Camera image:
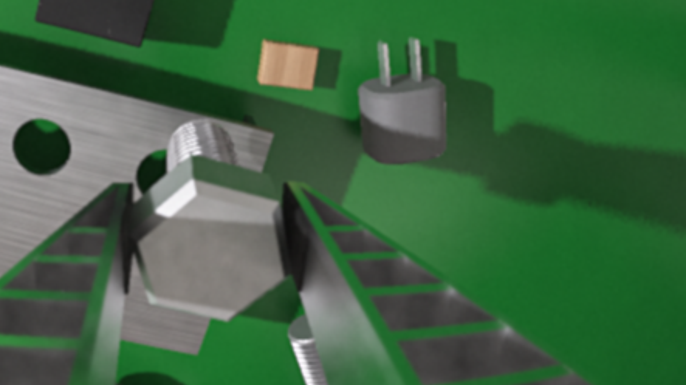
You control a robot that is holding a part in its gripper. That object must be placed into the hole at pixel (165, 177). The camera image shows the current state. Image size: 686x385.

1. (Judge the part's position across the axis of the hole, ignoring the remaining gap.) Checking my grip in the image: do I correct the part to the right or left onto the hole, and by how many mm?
Left, 12 mm
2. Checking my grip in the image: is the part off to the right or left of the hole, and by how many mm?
Right, 12 mm
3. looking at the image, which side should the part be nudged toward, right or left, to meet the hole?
left
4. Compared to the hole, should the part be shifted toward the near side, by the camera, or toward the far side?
Toward the far side, 16 mm.
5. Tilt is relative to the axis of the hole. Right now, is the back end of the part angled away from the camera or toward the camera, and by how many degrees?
Away from the camera, 3 degrees
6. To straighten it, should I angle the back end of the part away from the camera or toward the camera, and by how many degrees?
Toward the camera, 3 degrees
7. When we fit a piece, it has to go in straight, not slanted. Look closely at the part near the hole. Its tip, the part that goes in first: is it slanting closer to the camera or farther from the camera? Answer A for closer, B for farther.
A
